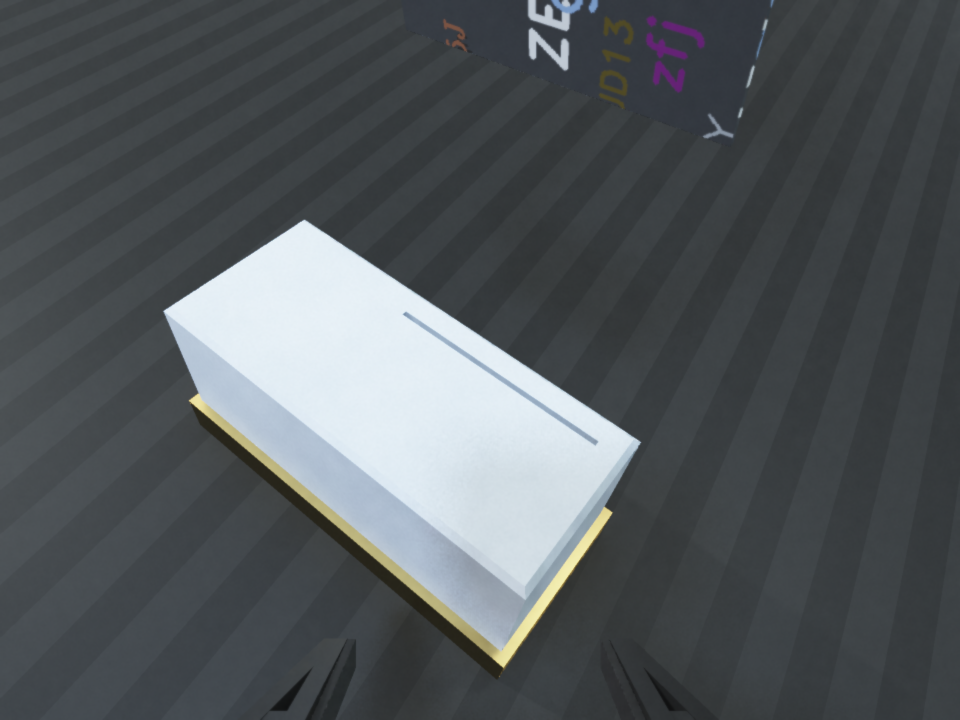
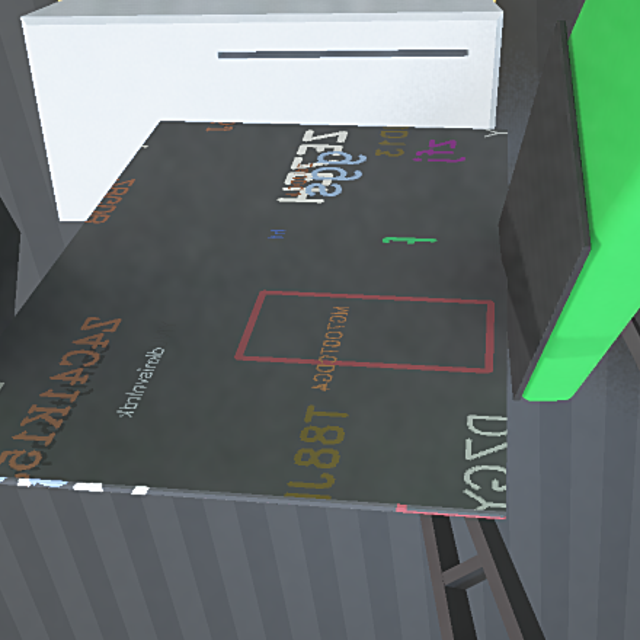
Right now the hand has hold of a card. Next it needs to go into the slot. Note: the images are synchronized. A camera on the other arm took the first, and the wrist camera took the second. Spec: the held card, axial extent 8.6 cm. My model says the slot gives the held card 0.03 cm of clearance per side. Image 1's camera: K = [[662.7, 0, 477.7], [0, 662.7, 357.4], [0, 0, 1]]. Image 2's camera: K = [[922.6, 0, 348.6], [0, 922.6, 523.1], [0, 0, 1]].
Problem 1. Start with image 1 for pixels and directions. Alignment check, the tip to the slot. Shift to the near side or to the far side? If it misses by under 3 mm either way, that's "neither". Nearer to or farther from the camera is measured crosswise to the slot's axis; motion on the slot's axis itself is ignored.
neither
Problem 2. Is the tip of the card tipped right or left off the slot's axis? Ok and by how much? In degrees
Right, 9°
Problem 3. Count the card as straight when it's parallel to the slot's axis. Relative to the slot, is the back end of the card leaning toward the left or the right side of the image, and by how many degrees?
Toward the left side, 9 degrees
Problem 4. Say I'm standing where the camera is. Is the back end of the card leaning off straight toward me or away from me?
Toward
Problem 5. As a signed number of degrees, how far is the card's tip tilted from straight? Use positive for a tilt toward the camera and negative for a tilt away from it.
-4°
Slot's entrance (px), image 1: (495, 374)
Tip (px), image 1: (550, 81)
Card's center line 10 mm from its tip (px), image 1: (551, 10)
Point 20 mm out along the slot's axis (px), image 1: (506, 316)
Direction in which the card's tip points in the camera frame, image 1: [0.08, 0.57, 0.82]
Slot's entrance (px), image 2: (342, 53)
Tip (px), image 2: (330, 127)
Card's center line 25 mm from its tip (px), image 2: (304, 196)
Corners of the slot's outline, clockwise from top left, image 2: (221, 51), (464, 49), (464, 56), (222, 58)
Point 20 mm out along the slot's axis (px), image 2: (340, 70)
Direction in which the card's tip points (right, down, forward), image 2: [0.13, -0.68, 0.72]
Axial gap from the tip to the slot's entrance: 70.6 mm
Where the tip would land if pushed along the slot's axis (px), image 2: (342, 54)
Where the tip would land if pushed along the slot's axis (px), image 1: (494, 374)
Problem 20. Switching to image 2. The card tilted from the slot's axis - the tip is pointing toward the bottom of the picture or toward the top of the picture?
Up
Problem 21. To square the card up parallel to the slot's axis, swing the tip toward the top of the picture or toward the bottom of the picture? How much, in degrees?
Down, 8°
